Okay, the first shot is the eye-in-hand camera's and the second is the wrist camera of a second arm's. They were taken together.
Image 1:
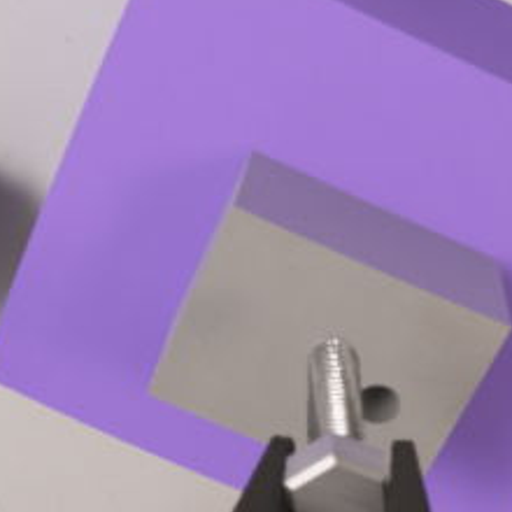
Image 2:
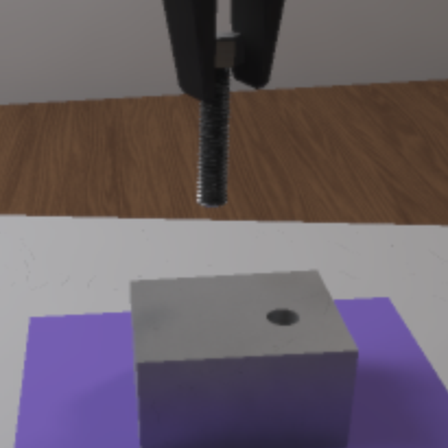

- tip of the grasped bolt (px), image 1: (333, 358)
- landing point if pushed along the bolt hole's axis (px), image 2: (211, 286)
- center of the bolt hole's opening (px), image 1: (377, 404)
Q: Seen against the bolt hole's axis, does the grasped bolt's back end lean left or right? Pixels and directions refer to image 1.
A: right
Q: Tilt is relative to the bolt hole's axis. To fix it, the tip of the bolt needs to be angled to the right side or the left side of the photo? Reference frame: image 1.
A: It needs to be angled to the right side.
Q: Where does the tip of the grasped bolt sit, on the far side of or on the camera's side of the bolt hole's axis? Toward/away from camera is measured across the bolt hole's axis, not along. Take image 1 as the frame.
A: camera's side
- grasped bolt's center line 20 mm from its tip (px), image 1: (336, 442)
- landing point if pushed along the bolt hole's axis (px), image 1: (339, 288)
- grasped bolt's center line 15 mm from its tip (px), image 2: (214, 128)
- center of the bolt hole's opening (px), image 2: (283, 317)
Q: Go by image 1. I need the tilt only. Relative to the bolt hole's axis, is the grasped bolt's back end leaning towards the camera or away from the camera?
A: towards
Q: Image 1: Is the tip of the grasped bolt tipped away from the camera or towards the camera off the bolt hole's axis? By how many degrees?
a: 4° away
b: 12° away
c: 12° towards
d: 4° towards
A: a
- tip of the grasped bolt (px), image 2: (212, 203)
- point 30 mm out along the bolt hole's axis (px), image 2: (291, 172)
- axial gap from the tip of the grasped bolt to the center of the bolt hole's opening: 19.0 mm
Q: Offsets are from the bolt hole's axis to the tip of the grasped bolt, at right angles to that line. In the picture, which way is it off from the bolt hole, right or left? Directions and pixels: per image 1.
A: left
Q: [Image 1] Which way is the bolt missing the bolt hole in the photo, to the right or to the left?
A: It's missing it to the left.
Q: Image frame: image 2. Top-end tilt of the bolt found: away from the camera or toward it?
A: The top end is tilted 5° away from the camera.
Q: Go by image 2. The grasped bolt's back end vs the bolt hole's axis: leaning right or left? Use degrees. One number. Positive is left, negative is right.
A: 0
